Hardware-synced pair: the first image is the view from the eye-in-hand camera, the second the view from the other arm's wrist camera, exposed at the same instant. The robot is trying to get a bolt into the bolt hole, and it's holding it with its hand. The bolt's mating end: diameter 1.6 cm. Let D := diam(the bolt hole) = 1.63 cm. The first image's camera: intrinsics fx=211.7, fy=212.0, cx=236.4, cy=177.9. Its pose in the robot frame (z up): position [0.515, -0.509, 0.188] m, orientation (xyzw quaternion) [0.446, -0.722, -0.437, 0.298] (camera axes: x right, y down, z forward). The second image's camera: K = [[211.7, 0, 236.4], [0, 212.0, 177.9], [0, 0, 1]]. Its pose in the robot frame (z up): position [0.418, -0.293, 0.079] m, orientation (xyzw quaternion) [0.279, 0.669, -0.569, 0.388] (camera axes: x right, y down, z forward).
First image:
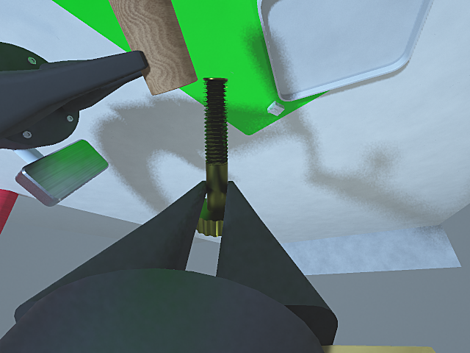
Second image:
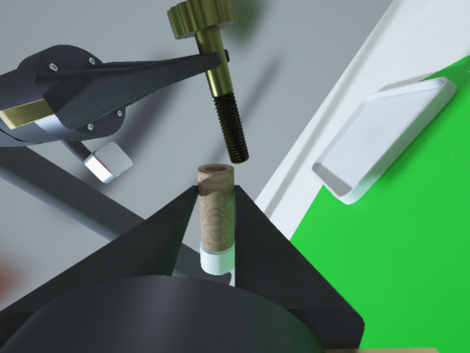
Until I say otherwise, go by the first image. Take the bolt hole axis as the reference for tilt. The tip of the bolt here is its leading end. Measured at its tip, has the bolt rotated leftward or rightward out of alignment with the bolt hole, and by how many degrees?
Rightward, 18°
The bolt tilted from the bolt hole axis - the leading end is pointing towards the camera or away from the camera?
Away
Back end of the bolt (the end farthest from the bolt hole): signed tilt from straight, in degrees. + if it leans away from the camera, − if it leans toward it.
-6°
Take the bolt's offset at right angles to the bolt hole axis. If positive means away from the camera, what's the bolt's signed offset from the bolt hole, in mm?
+8.2 mm
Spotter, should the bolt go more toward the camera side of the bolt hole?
Yes
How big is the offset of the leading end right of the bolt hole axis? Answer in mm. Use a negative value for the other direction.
23.8
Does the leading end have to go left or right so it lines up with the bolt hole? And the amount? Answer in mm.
Left, 23.8 mm
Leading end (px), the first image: (215, 78)
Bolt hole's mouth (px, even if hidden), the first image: (175, 87)
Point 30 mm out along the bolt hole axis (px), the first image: (194, 137)
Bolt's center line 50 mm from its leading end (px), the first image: (216, 158)
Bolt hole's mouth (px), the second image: (215, 168)
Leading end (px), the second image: (240, 159)
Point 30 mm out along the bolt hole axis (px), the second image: (214, 126)
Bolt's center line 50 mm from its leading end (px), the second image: (223, 96)
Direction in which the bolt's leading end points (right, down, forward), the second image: [0.24, 0.83, 0.51]
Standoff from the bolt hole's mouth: 2.5 mm
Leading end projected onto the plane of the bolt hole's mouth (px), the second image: (240, 162)
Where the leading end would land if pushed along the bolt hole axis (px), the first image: (214, 74)
